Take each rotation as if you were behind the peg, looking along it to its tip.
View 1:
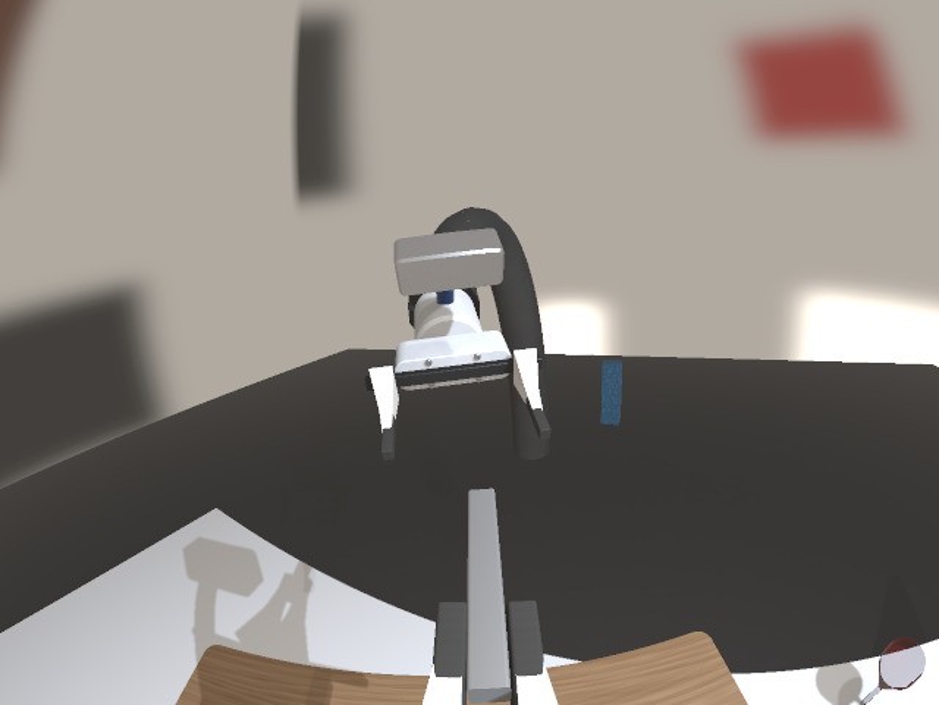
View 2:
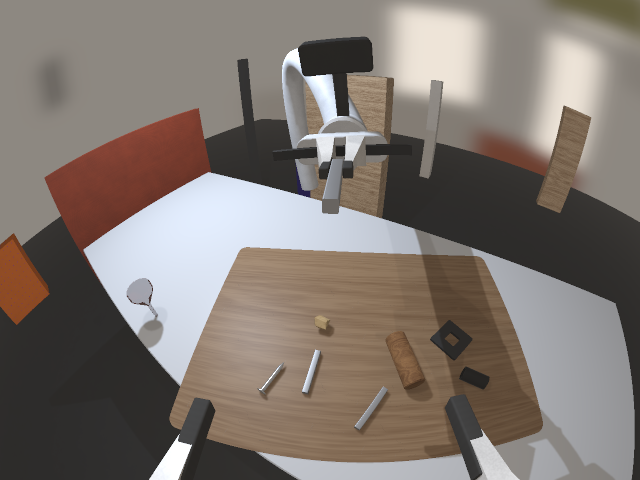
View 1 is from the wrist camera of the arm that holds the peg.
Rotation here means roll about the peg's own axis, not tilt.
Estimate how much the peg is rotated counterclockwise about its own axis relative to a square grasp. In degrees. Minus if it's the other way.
5
